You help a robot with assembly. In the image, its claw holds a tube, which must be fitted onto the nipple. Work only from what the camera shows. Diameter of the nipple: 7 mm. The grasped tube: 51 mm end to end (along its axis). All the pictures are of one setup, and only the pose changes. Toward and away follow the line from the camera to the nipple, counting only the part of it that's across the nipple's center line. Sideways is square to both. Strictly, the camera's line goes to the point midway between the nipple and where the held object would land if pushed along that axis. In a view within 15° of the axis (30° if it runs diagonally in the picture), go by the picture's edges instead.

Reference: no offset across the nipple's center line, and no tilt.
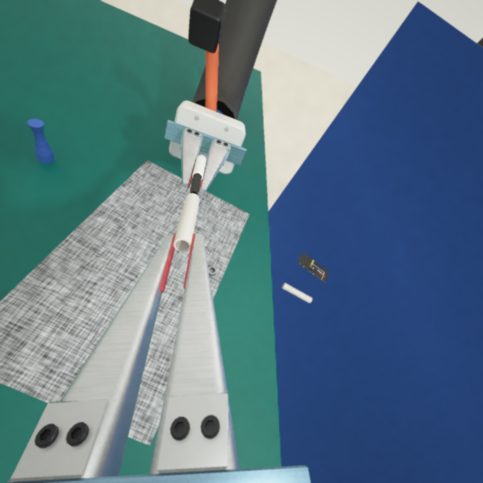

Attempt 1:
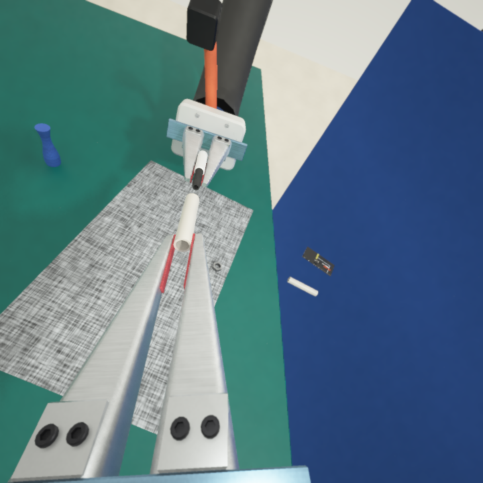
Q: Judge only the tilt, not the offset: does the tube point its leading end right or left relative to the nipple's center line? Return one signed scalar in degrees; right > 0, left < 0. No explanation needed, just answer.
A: 0

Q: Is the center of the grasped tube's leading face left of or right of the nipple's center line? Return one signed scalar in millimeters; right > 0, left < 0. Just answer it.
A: -1

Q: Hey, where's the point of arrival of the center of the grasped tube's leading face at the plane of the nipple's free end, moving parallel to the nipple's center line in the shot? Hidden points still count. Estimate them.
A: (194, 188)

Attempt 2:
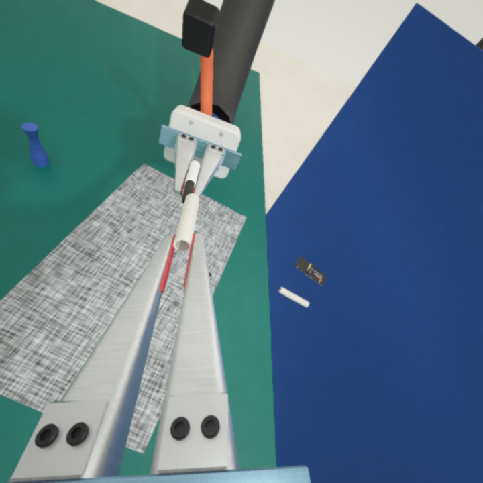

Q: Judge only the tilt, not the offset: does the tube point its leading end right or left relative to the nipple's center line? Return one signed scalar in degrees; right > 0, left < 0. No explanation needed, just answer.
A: 0

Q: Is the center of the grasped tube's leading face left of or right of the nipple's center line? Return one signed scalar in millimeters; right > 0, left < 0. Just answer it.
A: 4

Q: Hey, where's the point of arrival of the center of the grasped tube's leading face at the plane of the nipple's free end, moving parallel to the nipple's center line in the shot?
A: (193, 197)

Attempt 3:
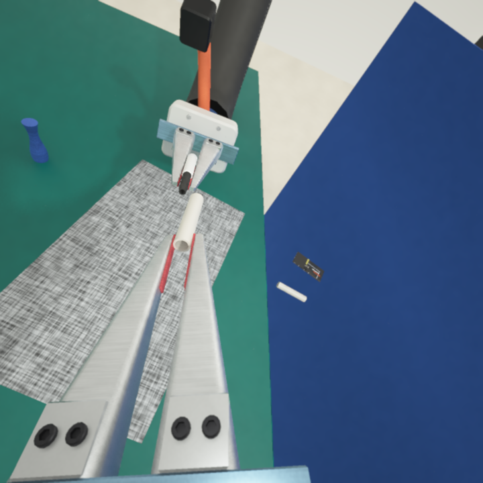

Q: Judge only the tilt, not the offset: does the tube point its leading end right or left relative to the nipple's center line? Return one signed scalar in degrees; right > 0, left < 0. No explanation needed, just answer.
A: 3

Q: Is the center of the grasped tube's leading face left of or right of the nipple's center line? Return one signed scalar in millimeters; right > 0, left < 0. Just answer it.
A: 11

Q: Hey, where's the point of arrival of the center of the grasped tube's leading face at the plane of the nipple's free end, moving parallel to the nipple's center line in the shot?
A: (198, 191)

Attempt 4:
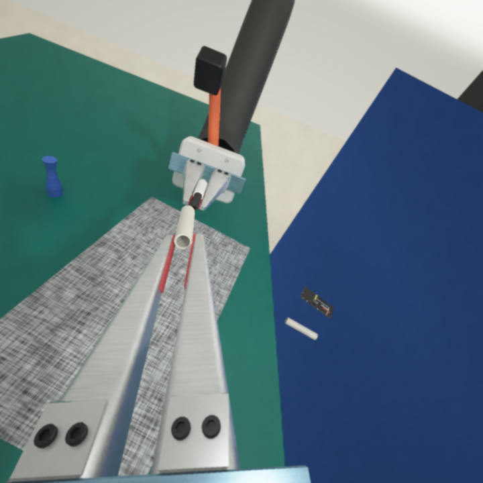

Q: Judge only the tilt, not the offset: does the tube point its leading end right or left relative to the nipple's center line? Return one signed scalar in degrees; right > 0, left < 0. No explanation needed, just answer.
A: -4

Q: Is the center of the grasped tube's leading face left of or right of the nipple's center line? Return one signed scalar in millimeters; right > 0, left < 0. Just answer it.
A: -3

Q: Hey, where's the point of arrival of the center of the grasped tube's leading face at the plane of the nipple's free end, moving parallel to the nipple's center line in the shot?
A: (189, 208)
